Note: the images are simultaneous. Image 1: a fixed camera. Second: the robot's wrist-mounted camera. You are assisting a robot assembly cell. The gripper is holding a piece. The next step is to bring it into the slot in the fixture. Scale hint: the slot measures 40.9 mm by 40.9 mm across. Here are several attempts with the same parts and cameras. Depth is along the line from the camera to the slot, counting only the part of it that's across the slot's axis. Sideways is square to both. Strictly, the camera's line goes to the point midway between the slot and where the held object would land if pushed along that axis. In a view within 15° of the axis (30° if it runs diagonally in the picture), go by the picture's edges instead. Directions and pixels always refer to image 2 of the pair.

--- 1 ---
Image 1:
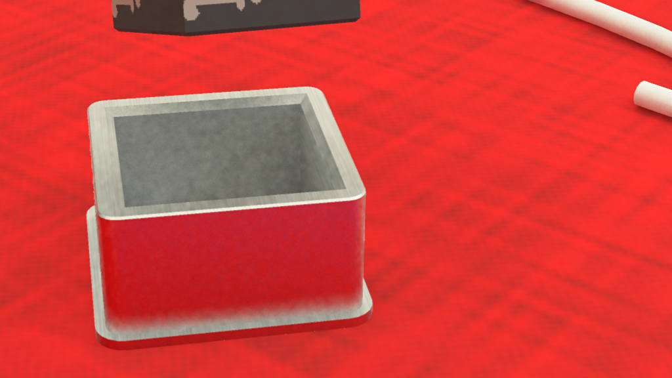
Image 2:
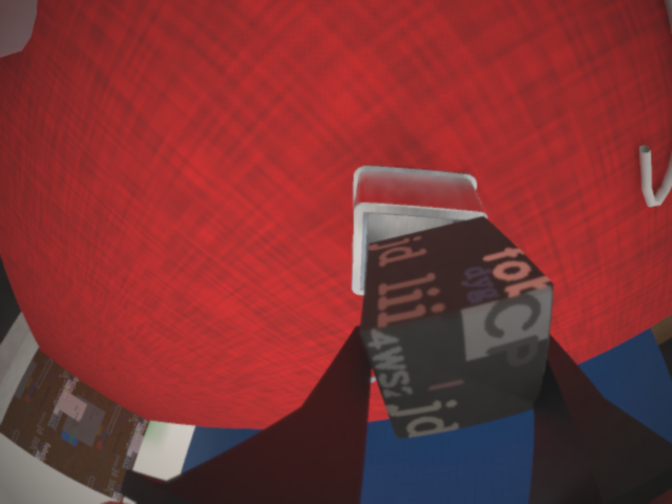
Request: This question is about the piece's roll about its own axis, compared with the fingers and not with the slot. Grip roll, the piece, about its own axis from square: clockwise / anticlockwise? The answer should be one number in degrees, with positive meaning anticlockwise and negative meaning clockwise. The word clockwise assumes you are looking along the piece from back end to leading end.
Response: 18.7
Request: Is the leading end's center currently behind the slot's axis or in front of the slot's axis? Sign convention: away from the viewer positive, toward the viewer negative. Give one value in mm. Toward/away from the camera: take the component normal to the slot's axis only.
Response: -9.5
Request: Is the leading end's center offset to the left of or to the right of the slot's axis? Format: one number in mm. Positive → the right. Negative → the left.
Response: 7.7
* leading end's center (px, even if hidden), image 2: (436, 280)
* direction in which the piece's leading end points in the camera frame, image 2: [0.13, -0.37, 0.92]

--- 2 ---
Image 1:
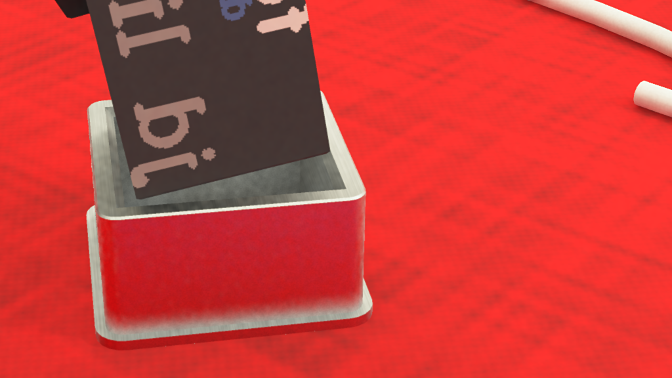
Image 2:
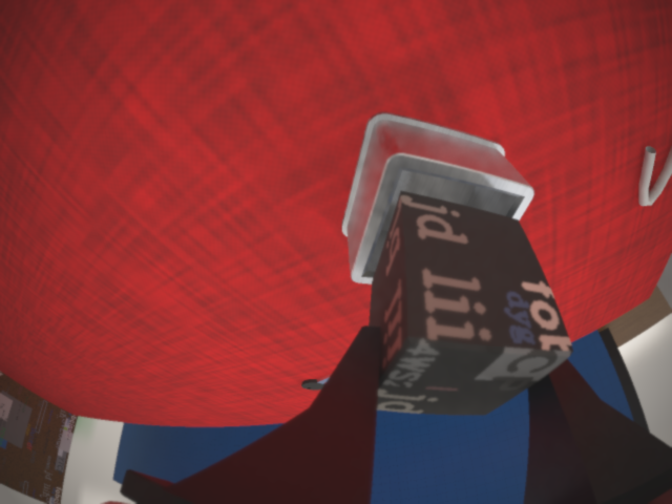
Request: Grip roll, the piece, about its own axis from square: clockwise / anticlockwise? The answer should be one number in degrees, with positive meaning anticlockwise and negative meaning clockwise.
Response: -9.0
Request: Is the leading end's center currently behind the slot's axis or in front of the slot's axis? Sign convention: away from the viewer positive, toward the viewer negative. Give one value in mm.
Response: 1.7
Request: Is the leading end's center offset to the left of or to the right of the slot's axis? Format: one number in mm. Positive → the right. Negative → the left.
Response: -1.8
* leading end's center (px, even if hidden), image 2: (441, 251)
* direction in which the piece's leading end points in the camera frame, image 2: [0.13, -0.66, 0.74]

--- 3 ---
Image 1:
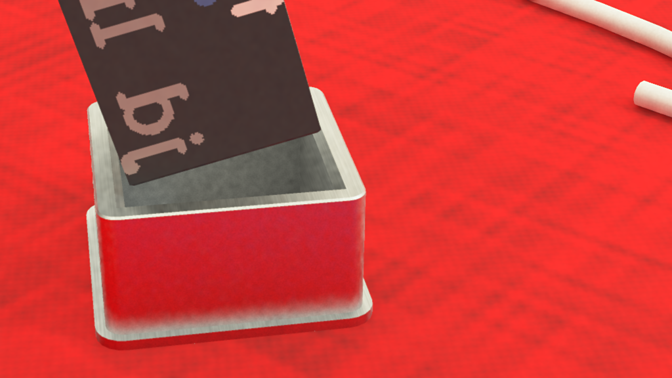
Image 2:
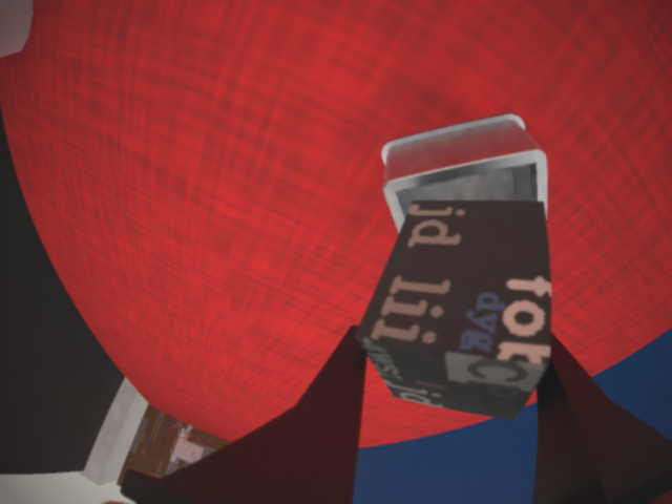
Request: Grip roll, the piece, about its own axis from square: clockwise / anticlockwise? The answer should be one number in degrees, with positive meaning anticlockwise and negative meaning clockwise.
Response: 20.1
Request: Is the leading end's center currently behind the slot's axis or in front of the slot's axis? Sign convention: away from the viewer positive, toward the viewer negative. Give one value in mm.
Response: 0.2
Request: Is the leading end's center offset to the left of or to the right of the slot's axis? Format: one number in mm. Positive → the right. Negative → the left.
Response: 0.2
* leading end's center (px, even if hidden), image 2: (480, 247)
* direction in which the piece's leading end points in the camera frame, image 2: [0.41, -0.70, 0.58]

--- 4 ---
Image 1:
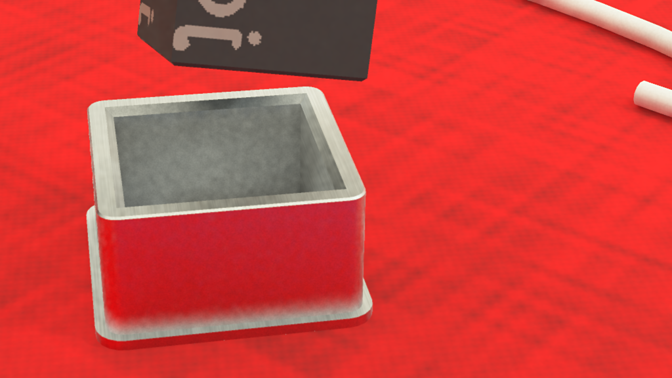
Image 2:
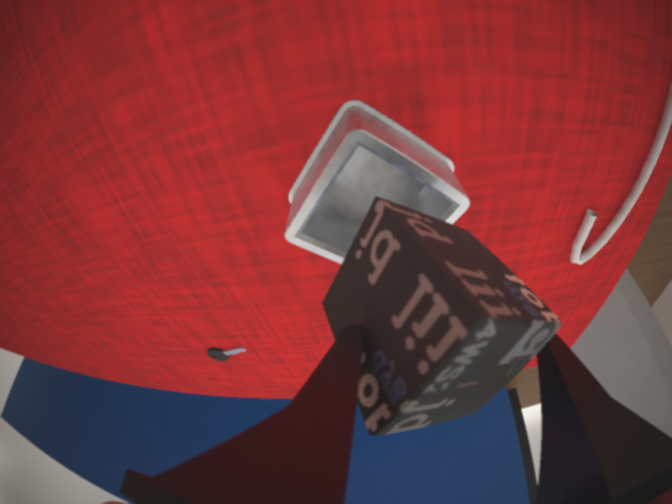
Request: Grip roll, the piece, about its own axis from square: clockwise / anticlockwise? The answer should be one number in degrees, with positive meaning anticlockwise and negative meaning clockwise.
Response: -24.4
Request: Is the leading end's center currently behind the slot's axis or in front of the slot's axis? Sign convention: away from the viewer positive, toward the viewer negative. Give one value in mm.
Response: 4.1
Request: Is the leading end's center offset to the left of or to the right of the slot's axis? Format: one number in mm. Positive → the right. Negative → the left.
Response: 4.4
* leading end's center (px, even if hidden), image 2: (397, 264)
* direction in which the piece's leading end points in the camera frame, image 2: [-0.27, -0.54, 0.80]
